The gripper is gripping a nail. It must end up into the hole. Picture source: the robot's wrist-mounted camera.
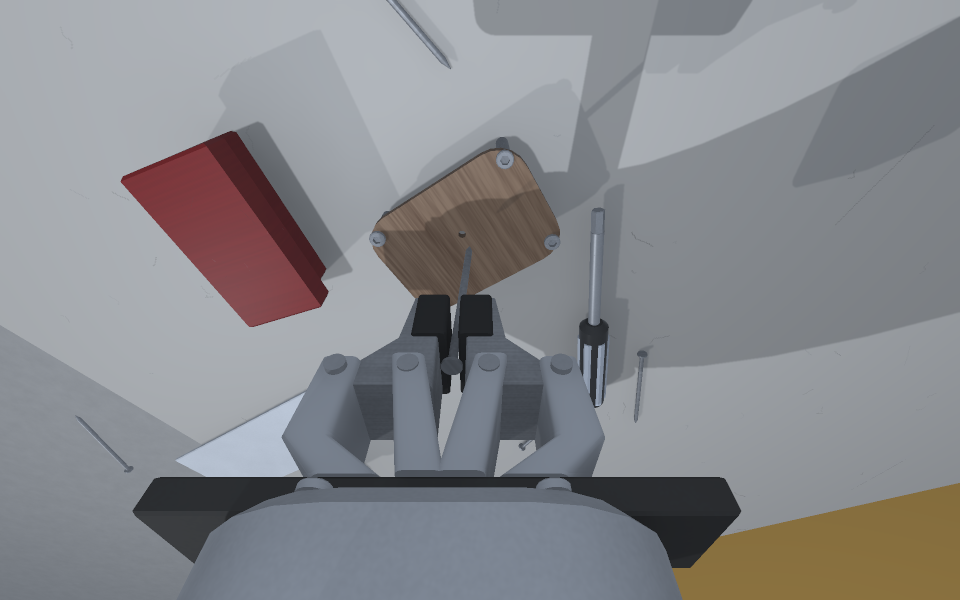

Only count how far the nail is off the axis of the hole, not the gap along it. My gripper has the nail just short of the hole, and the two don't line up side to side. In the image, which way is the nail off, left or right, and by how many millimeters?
Right, 3.2 mm
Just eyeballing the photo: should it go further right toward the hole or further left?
It should go further left.
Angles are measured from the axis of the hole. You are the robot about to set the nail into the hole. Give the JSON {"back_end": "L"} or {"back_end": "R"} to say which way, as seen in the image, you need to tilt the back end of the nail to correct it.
{"back_end": "R"}
